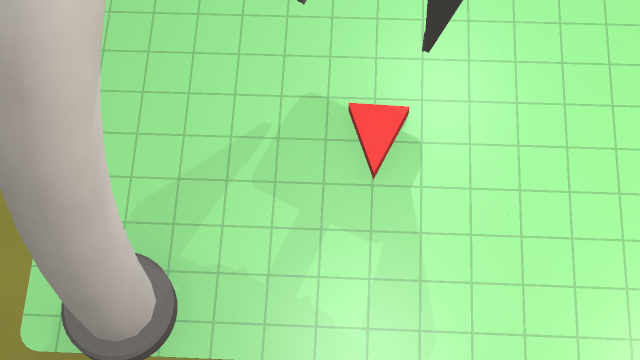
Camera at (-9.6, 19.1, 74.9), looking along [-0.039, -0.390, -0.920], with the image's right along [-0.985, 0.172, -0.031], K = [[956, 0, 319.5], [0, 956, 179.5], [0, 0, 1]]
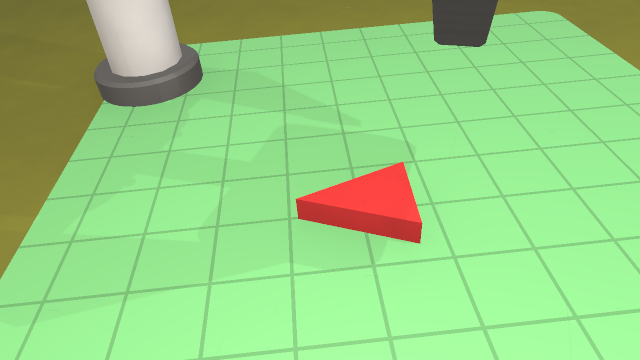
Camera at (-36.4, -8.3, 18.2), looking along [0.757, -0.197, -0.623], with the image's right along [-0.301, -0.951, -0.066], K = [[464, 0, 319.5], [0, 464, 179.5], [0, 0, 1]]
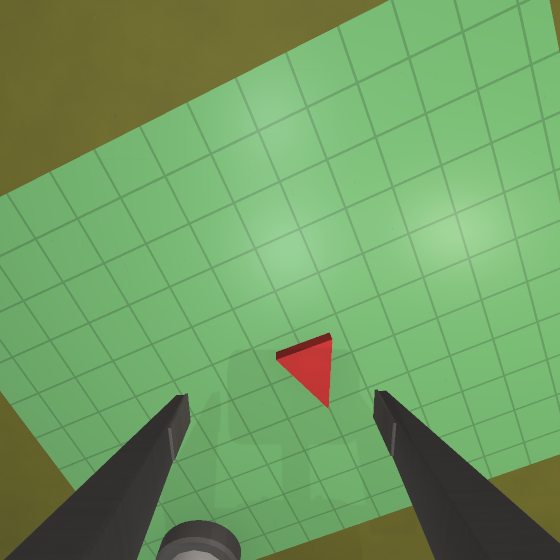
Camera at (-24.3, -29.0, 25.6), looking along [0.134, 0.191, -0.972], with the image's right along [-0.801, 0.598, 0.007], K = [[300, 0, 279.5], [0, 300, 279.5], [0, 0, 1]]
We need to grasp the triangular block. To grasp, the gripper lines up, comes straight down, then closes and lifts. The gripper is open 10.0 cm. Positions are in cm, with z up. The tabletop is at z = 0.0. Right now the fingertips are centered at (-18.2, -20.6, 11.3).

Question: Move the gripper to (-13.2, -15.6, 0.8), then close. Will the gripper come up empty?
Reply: Yes.
